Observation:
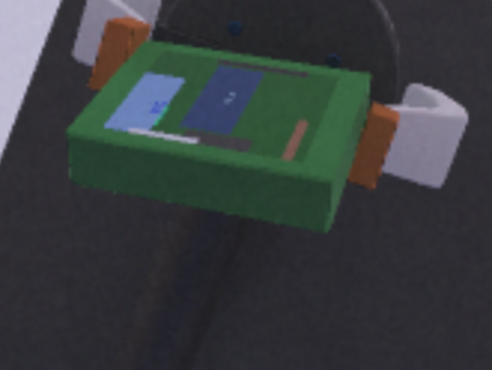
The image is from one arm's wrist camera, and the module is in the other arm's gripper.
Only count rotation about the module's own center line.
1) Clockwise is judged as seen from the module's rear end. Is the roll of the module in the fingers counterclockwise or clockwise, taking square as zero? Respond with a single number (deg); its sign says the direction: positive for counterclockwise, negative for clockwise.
-12
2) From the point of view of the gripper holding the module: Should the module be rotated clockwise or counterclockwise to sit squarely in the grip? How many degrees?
Counterclockwise, 12 degrees
